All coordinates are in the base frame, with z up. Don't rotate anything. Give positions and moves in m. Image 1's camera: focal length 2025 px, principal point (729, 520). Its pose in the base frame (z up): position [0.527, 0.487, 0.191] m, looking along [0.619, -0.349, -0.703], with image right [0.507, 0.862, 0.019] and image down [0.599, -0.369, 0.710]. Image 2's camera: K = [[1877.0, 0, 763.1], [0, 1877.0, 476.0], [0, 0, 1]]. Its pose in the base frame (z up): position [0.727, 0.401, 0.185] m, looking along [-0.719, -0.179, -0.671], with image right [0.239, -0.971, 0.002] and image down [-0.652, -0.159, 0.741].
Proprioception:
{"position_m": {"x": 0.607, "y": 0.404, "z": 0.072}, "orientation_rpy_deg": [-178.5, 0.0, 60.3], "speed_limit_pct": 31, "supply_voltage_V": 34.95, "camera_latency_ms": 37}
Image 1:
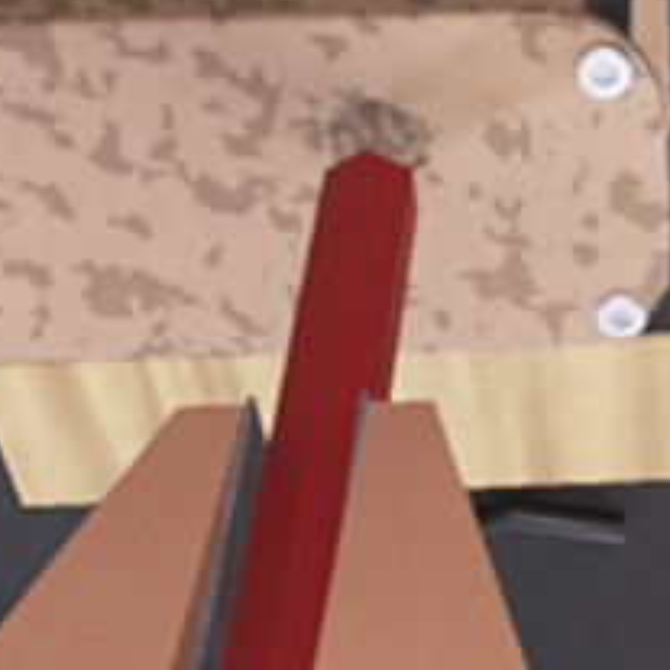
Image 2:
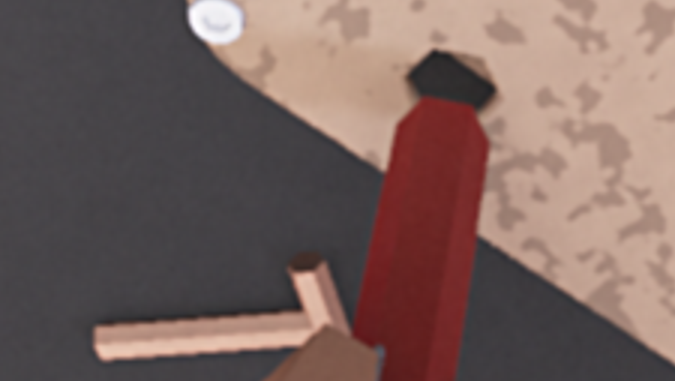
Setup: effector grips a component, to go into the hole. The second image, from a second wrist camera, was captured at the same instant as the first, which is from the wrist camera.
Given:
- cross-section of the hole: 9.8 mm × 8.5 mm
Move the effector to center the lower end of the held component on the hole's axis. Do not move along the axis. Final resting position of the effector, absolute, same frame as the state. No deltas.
{"x": 0.607, "y": 0.404, "z": 0.072}
